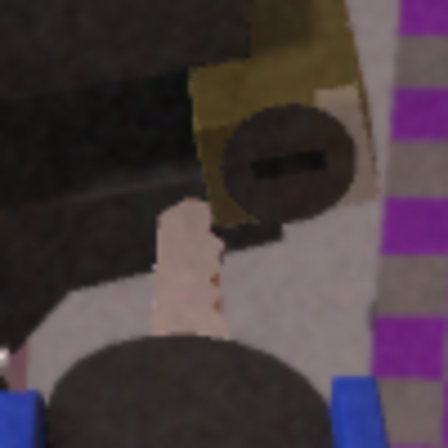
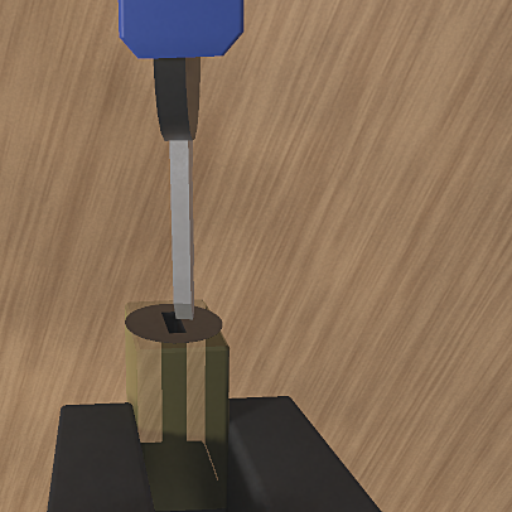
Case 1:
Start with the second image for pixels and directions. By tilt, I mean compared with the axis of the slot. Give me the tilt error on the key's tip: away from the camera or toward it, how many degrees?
Away from the camera, 2.7°
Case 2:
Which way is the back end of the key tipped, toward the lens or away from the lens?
Toward the lens
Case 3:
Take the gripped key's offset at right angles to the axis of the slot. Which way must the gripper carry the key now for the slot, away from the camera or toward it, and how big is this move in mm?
Away from the camera, 9 mm.
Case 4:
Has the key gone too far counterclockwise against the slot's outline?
No
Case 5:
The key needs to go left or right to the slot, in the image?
Left
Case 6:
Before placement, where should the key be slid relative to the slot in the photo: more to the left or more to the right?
It should be slid more to the left.
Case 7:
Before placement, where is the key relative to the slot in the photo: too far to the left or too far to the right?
It's too far to the right.
